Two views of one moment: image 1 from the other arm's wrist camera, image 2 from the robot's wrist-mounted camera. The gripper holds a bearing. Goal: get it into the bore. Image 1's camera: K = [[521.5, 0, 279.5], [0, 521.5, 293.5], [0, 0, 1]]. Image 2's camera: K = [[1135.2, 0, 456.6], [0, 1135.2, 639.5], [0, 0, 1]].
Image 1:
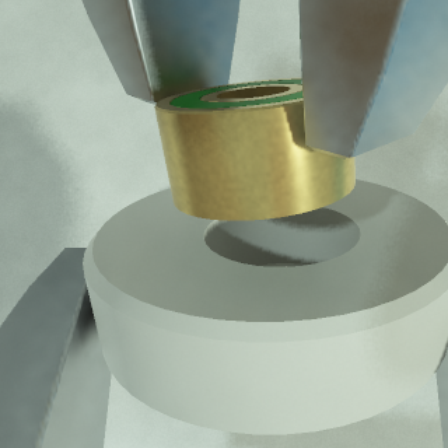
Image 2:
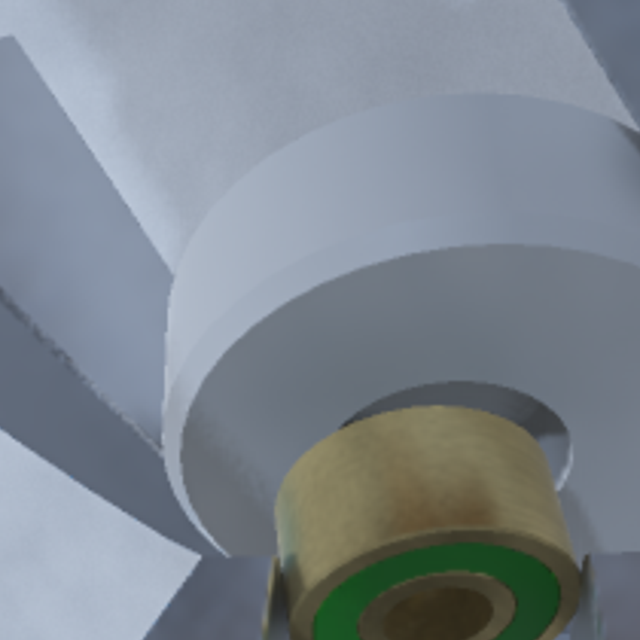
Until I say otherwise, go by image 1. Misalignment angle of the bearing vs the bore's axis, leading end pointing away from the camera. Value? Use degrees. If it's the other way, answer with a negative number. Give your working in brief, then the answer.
If it were straight, the bearing would be seen about 71° from end-on
It's seen about 73° from end-on
Its rear end leans 73 - 71 = 2° farther from the camera, so its leading end points closer to the camera
Answer: -2
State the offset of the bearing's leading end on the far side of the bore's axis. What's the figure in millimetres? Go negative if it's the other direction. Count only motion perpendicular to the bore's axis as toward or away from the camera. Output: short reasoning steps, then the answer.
Image 1: leading end at x=264, y=187, bore at x=282, y=231
Image 2: leading end at x=414, y=504, bore at x=448, y=469
Let g be the gap along the axis, d the offset away from image 1's camera, and s the offset to the right in image 1
s ≈ -2.8 mm
In image 1 it looks 6.7 mm out along the axis: 0.92 g + 0.4 d + 0.01 s = 6.7
In image 2 it looks -3.7 mm across the axis (right is positive): 0.58 d - 0.81 s = -3.7
Solving: g = 11.8 mm, d = -10.3 mm
Answer: -10.3
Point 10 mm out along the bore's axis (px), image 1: x=281, y=177
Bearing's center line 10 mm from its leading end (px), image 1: x=256, y=120
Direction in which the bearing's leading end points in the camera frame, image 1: [0.09, 0.87, 0.48]
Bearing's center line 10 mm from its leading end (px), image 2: x=431, y=585
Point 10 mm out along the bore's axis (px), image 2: x=456, y=541
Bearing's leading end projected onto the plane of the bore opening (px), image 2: x=406, y=414
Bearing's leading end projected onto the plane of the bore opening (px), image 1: x=266, y=256
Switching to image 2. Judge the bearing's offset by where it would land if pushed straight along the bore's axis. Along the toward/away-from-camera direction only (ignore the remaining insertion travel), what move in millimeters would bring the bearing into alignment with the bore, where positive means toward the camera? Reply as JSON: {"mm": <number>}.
{"mm": -10.0}
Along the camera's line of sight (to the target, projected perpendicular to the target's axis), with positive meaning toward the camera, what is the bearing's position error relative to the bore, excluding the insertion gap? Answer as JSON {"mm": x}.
{"mm": 10.0}
